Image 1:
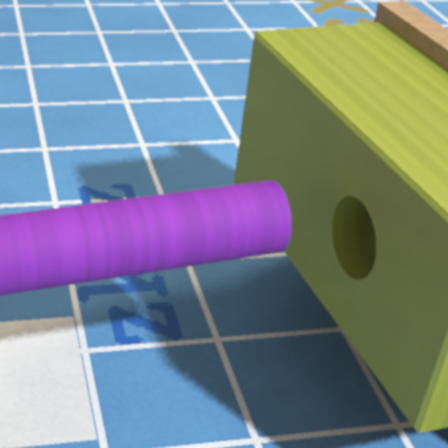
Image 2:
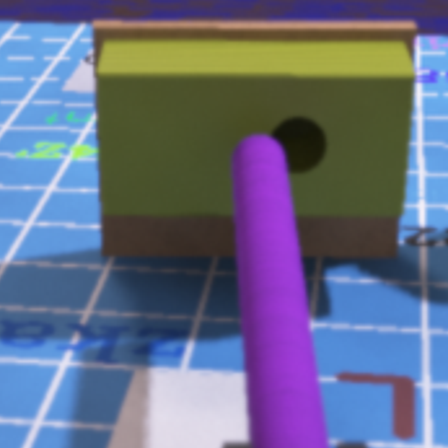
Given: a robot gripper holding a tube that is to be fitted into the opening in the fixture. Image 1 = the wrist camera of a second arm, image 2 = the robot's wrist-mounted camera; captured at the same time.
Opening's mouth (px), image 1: (353, 238)
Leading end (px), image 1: (274, 216)
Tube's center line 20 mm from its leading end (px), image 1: (134, 236)
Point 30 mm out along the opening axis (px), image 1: (134, 268)
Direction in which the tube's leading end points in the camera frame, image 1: [0.95, -0.14, 0.27]
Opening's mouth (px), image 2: (297, 145)
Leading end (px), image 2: (258, 161)
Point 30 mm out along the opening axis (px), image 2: (306, 203)
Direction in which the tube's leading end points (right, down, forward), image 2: [0.00, -0.55, 0.83]
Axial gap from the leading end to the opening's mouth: 7.8 mm
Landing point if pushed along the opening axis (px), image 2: (257, 147)
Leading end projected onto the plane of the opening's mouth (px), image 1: (325, 209)
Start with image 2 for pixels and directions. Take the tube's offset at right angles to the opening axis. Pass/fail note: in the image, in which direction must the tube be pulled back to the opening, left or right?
Right
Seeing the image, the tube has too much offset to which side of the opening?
The left
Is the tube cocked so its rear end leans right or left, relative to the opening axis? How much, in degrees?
Right, 1 deg
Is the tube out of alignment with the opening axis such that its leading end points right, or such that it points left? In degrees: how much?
Left, 1 deg
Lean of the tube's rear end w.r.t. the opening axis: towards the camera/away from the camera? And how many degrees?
0 deg
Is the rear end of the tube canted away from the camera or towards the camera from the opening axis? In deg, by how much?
0 deg
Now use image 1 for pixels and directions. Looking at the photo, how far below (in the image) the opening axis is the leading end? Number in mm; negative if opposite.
-4.3
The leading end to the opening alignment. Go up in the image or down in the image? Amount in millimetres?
Down, 4.3 mm
